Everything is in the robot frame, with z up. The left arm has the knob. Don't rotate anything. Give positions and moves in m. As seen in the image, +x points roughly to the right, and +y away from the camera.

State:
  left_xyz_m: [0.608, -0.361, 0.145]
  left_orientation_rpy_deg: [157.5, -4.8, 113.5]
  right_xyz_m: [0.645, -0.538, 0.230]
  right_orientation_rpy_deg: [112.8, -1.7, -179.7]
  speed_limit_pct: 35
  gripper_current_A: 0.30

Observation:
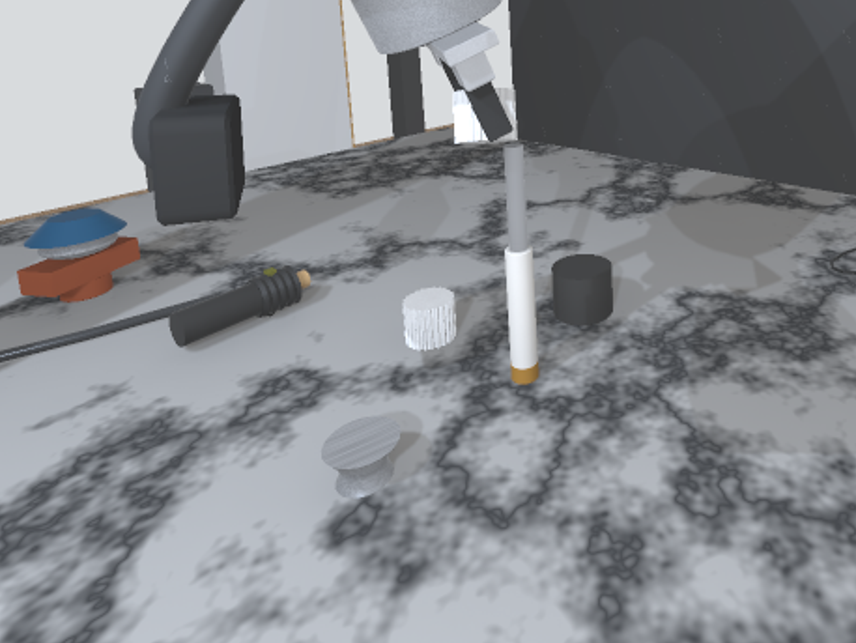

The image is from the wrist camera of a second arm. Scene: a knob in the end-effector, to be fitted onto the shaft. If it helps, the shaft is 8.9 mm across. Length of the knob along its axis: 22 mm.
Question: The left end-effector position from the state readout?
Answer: [0.608, -0.361, 0.145]
